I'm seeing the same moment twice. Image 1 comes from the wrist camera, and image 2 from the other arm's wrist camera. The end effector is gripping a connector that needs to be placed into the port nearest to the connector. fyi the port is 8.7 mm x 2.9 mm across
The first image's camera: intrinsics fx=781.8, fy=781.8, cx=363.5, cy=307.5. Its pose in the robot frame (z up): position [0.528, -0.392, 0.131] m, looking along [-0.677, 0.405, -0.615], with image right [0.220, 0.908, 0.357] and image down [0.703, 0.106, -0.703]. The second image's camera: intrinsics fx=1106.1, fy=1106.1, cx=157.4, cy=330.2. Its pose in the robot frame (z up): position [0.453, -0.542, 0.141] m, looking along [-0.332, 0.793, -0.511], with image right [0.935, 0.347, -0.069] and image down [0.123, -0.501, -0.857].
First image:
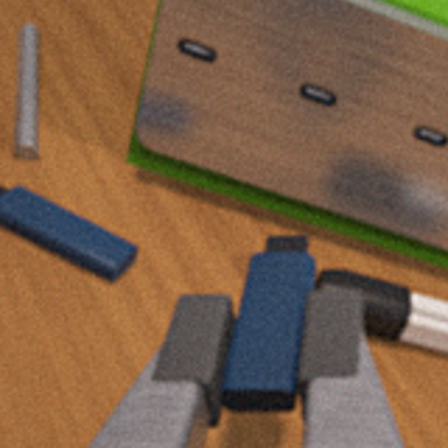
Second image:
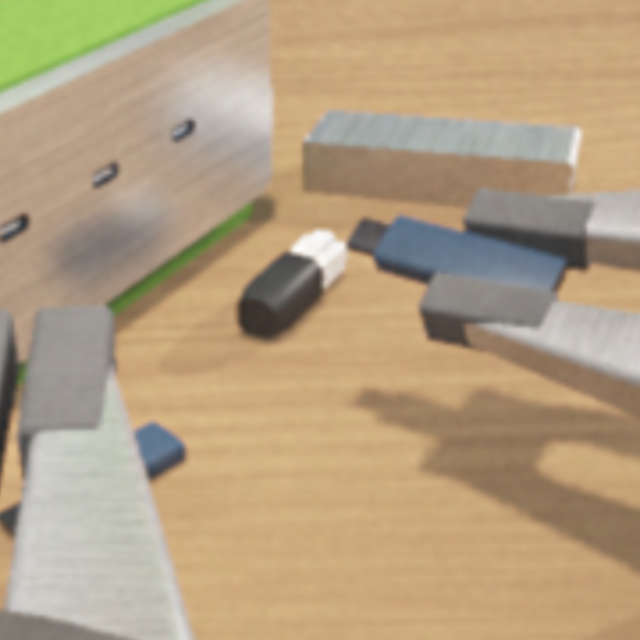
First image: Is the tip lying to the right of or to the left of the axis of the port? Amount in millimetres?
Left, 1.0 mm
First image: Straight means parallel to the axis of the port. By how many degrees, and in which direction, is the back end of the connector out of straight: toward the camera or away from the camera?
3°, away from the camera
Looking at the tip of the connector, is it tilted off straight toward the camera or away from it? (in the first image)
Toward
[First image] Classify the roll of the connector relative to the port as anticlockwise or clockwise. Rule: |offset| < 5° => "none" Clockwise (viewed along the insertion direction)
Anticlockwise
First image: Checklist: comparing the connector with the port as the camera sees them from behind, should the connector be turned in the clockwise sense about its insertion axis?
Yes
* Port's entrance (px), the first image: [318, 95]
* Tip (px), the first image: [288, 239]
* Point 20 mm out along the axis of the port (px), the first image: [311, 133]
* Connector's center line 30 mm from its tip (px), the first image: [266, 354]
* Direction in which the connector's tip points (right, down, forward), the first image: [0.05, -0.69, 0.72]
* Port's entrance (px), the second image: [105, 175]
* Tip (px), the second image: [354, 233]
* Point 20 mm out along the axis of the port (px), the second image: [177, 191]
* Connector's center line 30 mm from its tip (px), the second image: [501, 274]
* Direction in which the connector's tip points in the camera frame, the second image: [-0.81, -0.30, 0.50]
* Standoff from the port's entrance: 63.3 mm
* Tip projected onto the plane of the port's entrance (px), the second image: [102, 175]
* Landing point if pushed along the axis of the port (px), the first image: [314, 92]
